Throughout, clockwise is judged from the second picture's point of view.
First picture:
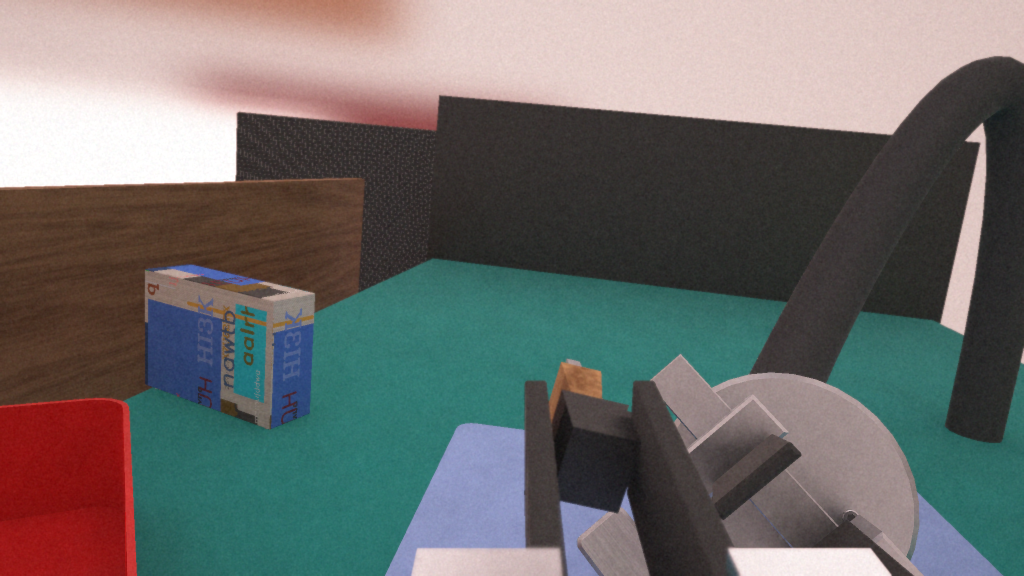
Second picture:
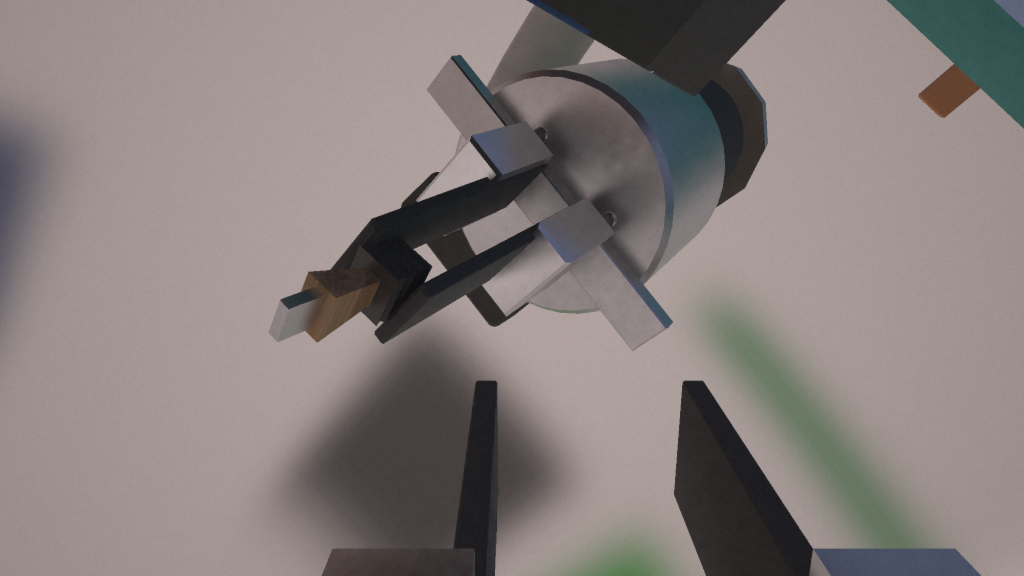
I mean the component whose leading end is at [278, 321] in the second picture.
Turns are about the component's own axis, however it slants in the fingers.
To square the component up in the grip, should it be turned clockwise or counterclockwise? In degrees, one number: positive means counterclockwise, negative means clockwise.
-15
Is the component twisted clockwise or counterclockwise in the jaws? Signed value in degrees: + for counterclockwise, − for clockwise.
15
